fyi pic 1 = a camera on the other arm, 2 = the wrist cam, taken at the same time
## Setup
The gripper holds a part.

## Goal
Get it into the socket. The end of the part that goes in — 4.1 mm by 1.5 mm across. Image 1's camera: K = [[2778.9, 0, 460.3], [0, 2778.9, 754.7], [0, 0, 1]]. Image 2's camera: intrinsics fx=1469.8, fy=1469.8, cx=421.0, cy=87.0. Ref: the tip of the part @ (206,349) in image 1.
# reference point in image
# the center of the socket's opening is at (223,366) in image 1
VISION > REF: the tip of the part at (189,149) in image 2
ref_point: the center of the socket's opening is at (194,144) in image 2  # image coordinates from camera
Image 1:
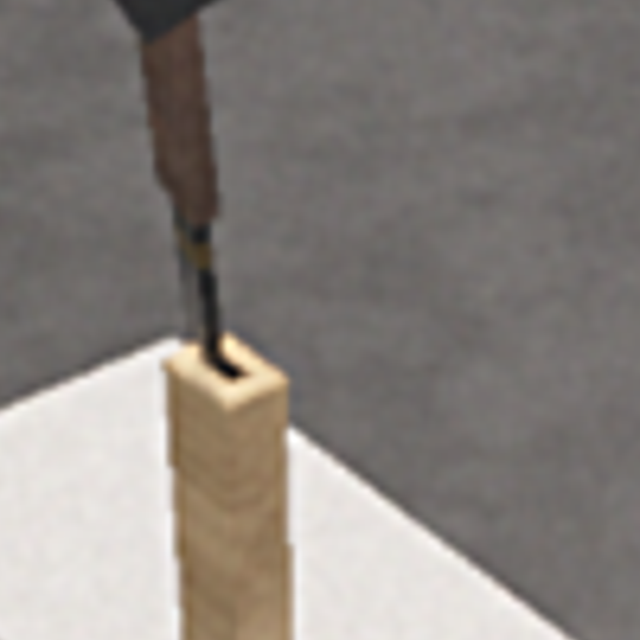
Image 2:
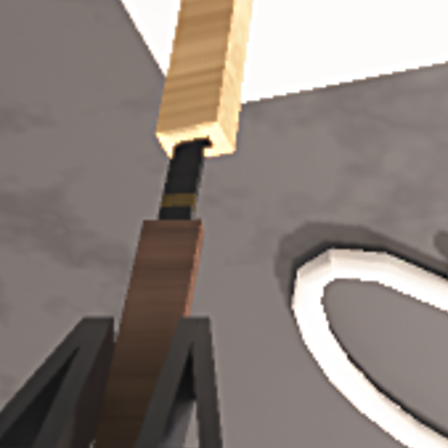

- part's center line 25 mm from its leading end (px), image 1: (171,61)
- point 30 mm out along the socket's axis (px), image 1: (205,11)
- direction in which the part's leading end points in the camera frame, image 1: [0.03, 0.72, 0.70]
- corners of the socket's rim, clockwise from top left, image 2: (174,142), (208,136), (214,146), (181,153)
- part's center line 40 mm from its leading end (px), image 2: (137,405)
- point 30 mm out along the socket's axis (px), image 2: (164,335)
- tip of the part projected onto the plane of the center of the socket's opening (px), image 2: (191,137)
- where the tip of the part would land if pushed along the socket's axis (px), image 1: (207,371)

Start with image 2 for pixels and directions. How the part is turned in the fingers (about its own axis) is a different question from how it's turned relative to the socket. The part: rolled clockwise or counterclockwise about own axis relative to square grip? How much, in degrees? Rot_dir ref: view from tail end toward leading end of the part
Can't tell exactly from this view: probably between 14° clockwise and 15° counterclockwise. I'd look again from closer, or from another side.

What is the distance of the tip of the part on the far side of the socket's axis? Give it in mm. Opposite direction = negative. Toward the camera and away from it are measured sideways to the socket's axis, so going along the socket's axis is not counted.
-1.3

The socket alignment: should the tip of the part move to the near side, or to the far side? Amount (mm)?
far side, 1.3 mm

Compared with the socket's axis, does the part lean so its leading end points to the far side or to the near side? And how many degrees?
far side, 3°

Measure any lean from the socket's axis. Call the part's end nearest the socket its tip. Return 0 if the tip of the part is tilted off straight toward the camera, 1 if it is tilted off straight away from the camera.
1

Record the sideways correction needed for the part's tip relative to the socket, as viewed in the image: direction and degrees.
Left, 2°

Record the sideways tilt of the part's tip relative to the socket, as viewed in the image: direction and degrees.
Right, 2°

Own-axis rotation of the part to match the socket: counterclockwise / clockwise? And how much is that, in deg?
Can't tell exactly from this view: probably between 0° and 29° counterclockwise. I'd look again from closer, or from another side.

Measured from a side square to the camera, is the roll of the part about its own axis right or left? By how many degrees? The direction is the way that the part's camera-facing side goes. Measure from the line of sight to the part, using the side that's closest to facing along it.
Can't tell exactly from this view: probably between 41° left and 11° left. I'd look again from closer, or from another side.

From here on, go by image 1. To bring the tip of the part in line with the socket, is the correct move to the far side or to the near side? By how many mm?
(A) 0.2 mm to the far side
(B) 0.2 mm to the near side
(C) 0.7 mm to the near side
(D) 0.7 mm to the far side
D

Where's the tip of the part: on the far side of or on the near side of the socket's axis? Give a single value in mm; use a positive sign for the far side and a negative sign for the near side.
-0.7
